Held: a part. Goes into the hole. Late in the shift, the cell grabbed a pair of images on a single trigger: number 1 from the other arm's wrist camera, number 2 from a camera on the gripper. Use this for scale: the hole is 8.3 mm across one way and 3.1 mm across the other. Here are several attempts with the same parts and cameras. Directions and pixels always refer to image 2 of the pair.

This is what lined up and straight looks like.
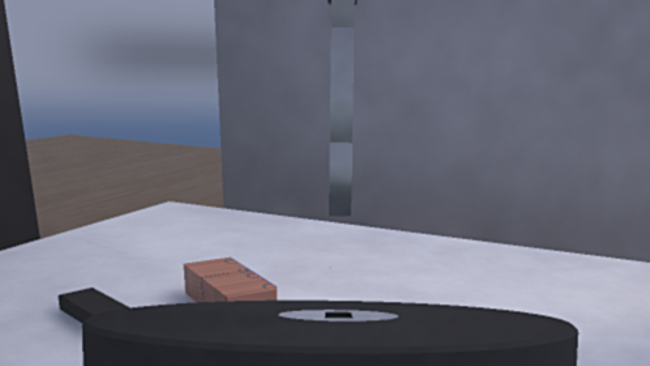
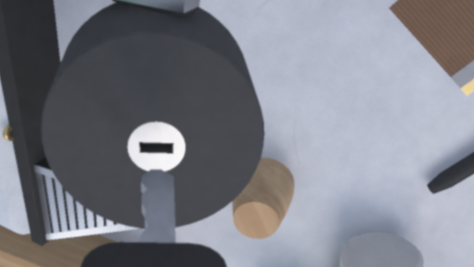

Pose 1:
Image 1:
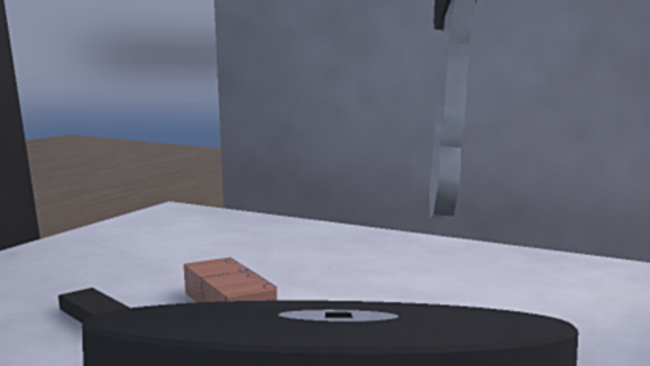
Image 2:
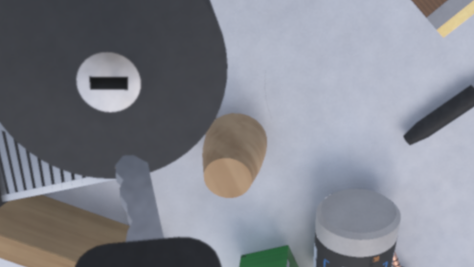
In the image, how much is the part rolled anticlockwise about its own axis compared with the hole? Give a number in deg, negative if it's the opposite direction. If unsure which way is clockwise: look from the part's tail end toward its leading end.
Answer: 0
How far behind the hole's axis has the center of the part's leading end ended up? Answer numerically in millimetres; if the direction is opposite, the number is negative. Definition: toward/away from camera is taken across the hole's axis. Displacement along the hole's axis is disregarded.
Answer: 11.9

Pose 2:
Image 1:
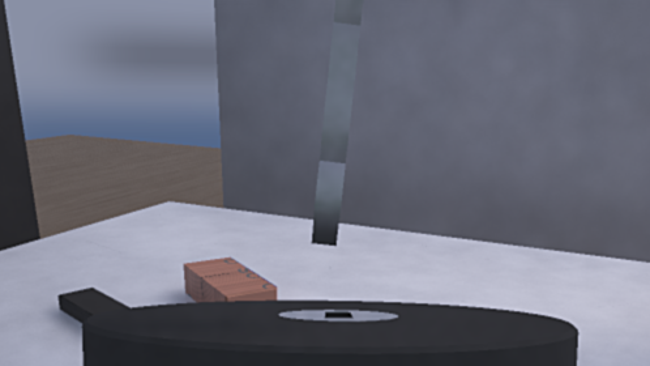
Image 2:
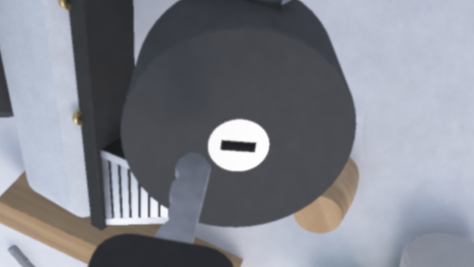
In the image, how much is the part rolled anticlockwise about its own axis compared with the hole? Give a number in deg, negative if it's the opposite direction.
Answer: 0
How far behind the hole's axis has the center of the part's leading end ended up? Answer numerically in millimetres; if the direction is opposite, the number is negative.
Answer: -2.5
